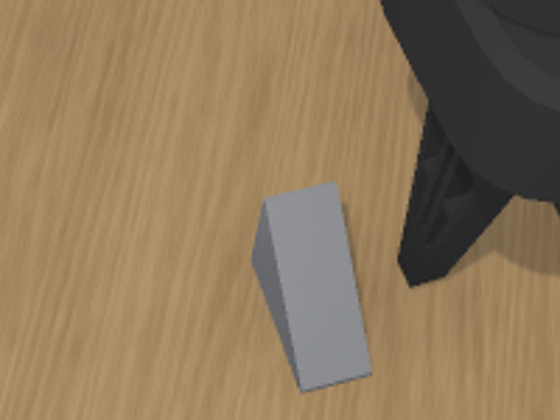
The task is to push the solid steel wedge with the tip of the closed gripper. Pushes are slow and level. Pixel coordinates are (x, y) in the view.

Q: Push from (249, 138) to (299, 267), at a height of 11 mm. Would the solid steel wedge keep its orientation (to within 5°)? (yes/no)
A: yes
